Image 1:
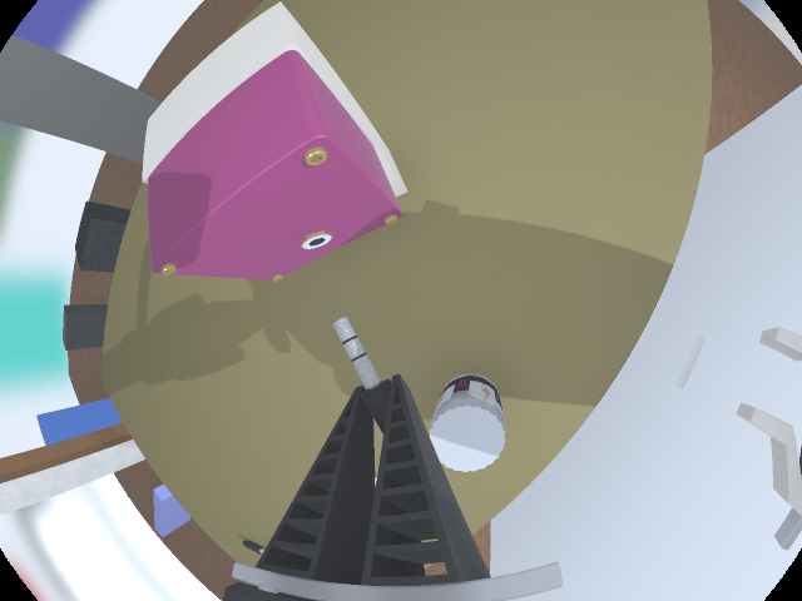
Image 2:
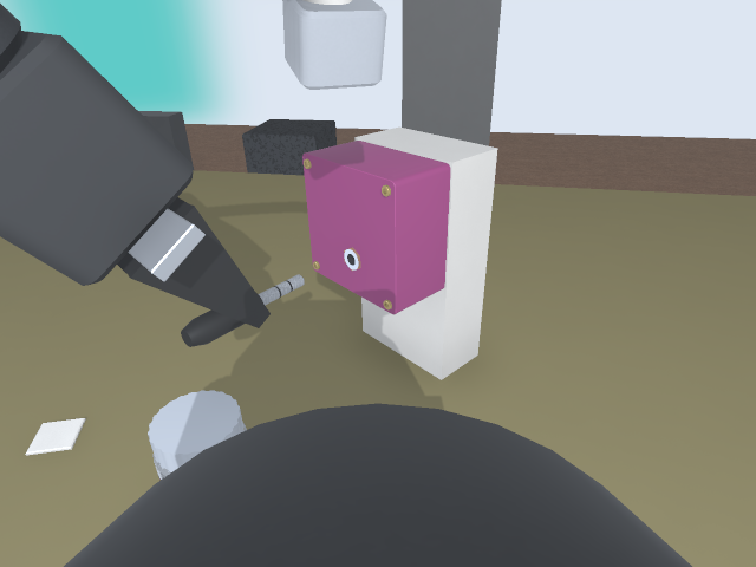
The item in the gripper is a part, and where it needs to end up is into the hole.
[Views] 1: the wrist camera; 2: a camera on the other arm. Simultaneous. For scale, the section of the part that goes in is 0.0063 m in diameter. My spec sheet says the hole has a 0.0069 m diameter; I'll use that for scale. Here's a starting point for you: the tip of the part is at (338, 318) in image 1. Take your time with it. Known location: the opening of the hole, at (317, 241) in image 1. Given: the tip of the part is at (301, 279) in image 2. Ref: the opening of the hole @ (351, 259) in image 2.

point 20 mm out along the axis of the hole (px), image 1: (332, 287)
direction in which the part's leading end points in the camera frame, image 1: [-0.48, -0.87, 0.11]
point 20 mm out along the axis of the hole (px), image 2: (322, 271)
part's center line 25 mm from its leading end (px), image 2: (264, 298)
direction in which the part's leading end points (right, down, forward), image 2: [0.64, -0.39, 0.67]
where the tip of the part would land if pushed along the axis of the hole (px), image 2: (348, 259)
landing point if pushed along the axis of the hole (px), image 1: (313, 244)
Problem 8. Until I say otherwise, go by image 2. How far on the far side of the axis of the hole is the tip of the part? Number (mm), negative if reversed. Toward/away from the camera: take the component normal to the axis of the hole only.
+2.6
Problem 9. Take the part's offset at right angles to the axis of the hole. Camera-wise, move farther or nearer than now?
Nearer
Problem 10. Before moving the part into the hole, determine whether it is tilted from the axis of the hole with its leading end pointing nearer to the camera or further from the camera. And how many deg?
6.8° further
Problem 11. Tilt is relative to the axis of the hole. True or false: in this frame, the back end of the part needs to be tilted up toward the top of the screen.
True
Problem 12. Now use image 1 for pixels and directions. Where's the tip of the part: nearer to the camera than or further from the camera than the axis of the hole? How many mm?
2.0 mm further
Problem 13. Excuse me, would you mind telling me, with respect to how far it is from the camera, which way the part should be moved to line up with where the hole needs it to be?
Nearer the camera
